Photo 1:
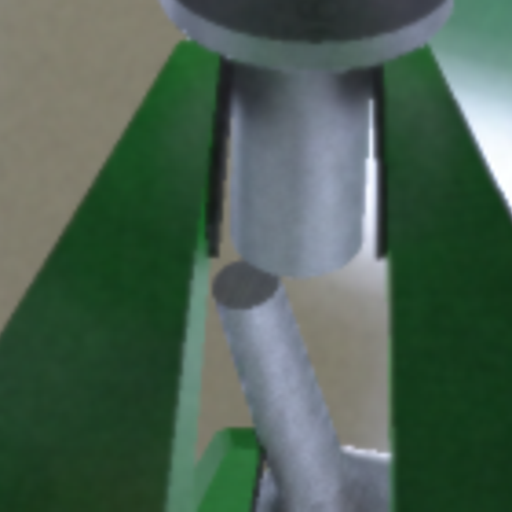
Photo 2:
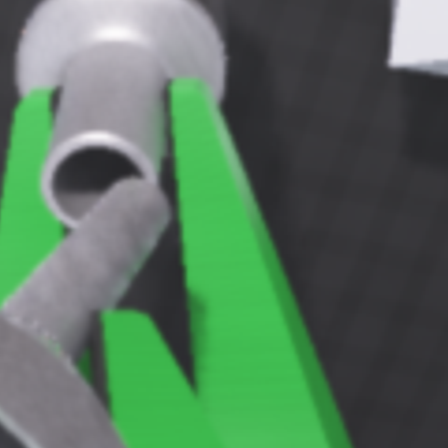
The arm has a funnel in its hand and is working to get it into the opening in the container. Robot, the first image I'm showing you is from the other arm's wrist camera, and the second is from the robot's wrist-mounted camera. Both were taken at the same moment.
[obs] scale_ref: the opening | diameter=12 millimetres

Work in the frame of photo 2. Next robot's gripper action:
Swing the funnel's back end 14 deg to the right and 4 deg further from the camera, pivoting on its tip. Shift the funnel 5 mm to the left and 3 mm further from the camera. Then slide it straight in.
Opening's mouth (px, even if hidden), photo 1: [297, 237]
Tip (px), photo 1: [245, 283]
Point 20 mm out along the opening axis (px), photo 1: [292, 365]
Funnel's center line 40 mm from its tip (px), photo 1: [311, 476]
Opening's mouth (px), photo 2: [98, 187]
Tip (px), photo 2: [137, 209]
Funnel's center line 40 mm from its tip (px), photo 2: [16, 364]
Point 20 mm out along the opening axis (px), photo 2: [82, 272]
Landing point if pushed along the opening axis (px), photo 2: [142, 175]
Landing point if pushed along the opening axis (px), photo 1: [246, 228]
